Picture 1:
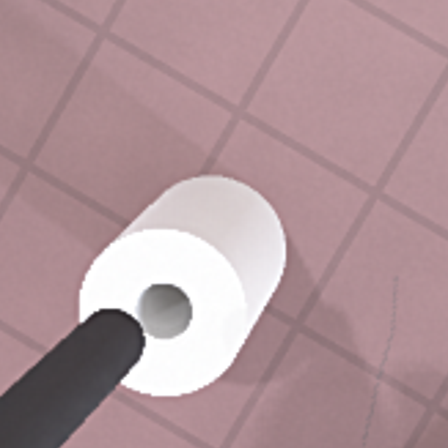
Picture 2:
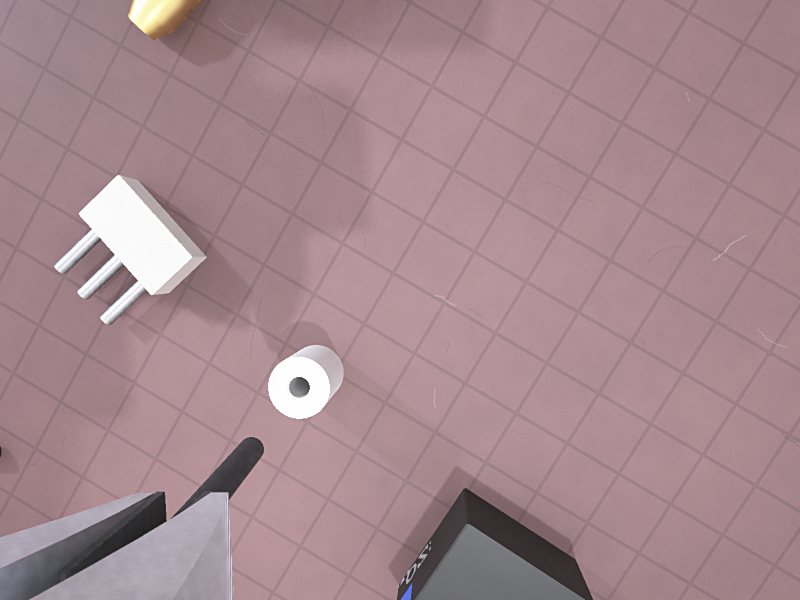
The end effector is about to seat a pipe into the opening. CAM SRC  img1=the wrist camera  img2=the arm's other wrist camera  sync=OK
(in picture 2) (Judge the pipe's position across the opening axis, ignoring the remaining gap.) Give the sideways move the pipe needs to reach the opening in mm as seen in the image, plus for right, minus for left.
+4 mm
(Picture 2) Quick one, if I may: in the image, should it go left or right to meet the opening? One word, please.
right
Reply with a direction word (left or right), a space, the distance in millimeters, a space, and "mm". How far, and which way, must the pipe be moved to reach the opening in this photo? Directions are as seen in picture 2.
right 4 mm
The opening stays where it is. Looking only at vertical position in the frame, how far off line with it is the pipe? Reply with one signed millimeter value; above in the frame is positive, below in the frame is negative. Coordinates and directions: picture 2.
-9 mm
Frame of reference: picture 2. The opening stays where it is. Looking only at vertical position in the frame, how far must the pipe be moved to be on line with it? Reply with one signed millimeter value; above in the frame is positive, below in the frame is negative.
+9 mm
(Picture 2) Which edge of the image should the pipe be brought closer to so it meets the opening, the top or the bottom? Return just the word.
top
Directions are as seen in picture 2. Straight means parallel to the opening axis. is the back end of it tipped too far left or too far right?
right
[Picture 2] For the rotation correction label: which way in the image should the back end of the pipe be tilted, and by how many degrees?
Left, 3°
